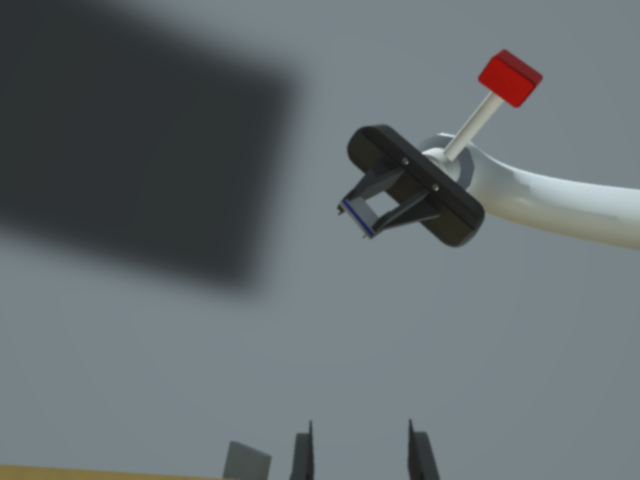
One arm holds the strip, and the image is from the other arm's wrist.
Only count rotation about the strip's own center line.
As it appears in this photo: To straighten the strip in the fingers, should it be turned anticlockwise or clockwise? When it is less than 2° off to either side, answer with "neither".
Anticlockwise
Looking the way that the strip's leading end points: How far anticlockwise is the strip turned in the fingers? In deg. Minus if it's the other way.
9
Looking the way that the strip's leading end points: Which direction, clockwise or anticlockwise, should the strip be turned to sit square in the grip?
Clockwise
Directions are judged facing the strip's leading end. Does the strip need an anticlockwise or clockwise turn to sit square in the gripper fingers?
Anticlockwise
